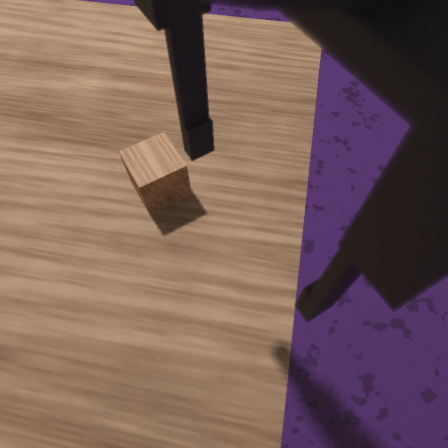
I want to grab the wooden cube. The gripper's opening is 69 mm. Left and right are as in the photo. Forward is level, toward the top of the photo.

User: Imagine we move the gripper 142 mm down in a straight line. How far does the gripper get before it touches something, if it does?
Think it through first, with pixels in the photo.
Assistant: Path of the gripper's tip: (249, 219) to (239, 316)
Height above the table: 110 mm to -33 mm
After 111 mm, a finger hits the table at (218, 255).
Answer: About 111 mm
